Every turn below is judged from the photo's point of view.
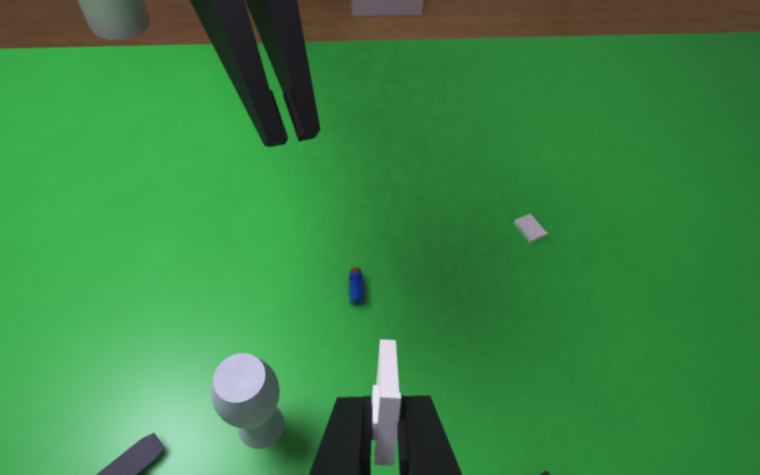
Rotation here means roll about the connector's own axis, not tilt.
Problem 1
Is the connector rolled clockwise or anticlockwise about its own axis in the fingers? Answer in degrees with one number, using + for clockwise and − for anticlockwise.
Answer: 5

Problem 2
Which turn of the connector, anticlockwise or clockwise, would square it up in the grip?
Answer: Anticlockwise
